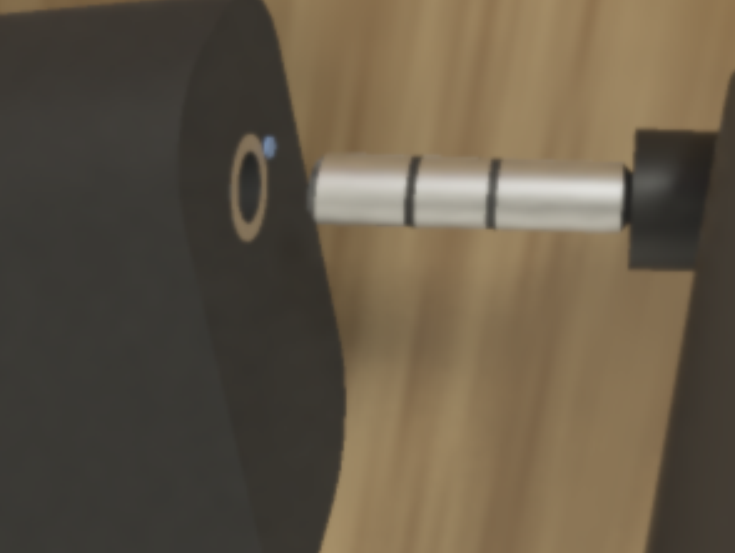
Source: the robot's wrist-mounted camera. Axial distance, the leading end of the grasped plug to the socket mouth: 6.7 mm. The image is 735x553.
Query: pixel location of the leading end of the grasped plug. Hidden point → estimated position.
[313, 187]
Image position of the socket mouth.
[249, 186]
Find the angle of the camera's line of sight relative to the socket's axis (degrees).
71
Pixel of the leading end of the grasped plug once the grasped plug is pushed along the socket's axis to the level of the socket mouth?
[242, 194]
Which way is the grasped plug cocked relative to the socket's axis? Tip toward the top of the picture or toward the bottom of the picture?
up
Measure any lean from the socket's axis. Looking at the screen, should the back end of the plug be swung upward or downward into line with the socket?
upward
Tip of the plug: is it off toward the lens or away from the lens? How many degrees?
Toward the lens, 5°
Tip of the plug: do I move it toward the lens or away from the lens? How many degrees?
Away from the lens, 5°
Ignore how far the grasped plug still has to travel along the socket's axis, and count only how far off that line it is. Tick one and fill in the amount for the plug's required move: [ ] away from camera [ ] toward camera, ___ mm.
Away from camera, 2 mm
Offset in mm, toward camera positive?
2 mm
